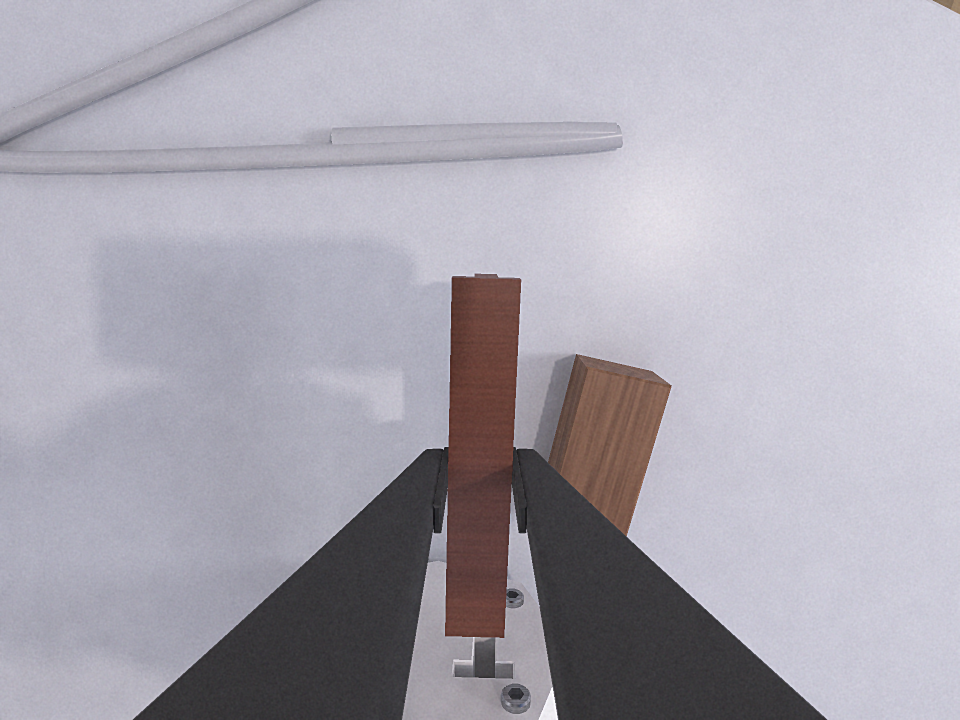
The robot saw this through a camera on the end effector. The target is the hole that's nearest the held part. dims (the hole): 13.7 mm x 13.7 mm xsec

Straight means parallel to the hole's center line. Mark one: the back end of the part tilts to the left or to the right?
right
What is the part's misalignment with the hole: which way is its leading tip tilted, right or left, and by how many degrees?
Left, 2 degrees
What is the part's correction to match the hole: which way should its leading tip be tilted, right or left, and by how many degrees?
Right, 2 degrees
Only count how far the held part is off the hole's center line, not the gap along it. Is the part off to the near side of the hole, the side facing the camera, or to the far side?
far
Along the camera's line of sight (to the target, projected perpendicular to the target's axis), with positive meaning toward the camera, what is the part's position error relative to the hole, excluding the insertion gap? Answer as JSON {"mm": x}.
{"mm": -1.3}
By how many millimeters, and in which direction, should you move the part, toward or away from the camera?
1.3 mm toward the camera
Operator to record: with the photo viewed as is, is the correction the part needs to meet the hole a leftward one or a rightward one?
Rightward
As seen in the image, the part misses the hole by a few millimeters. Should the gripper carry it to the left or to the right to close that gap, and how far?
To the right, 2.2 mm
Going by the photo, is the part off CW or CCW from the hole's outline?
It's off 2° CCW.
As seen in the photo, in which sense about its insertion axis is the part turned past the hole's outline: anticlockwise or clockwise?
anticlockwise
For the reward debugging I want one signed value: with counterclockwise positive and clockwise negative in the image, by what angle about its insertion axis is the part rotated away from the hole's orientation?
2°
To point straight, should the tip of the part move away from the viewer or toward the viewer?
toward
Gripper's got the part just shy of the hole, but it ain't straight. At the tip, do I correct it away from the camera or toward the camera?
Toward
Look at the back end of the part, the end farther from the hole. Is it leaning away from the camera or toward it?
Toward it
